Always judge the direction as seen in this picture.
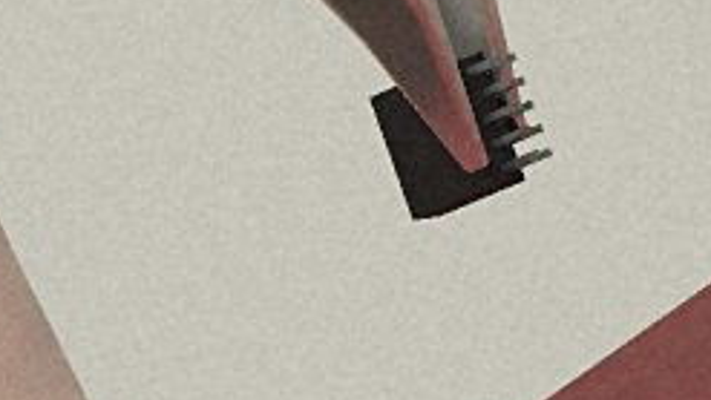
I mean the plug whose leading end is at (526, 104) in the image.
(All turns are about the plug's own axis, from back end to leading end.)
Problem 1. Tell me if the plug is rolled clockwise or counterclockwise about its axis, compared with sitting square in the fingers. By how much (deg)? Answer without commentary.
clockwise, 14°
